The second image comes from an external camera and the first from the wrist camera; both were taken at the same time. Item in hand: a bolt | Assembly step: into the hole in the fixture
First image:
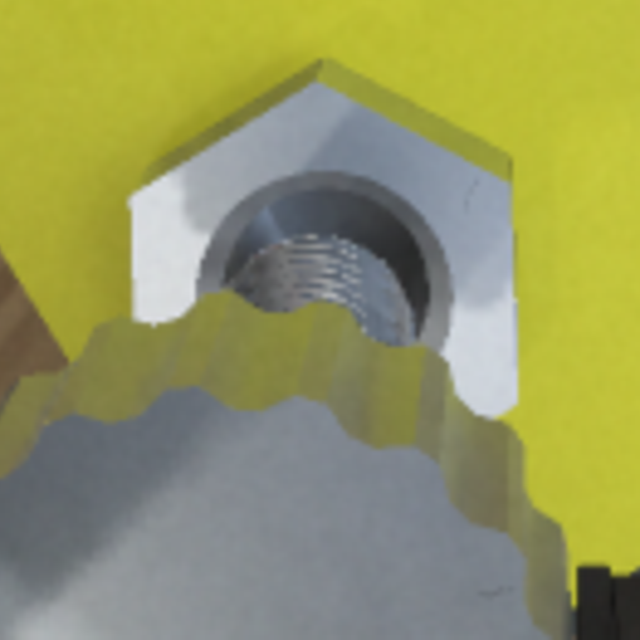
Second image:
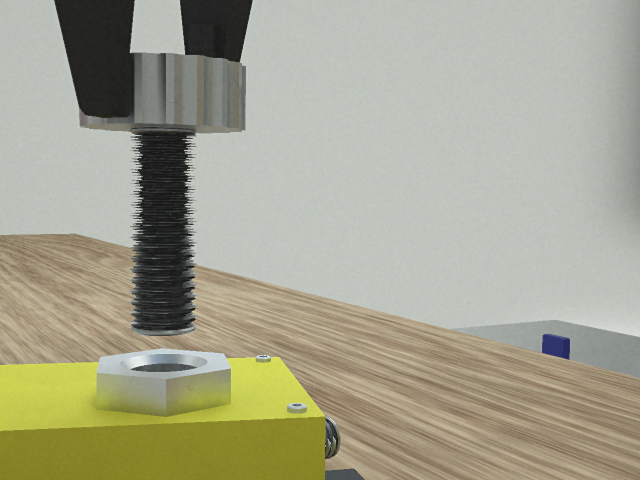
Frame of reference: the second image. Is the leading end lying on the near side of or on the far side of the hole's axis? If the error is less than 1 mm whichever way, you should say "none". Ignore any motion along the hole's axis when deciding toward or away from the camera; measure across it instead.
none
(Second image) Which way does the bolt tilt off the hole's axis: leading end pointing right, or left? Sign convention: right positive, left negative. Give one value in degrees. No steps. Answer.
0
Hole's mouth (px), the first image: (324, 300)
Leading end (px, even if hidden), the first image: (315, 333)
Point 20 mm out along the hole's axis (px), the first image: (301, 392)
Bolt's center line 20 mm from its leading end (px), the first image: (290, 434)
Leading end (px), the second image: (163, 330)
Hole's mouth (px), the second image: (163, 362)
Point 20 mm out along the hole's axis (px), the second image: (163, 279)
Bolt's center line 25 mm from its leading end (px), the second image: (163, 226)
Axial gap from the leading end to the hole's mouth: 7.7 mm
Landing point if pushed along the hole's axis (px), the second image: (163, 362)
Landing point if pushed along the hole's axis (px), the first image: (323, 299)
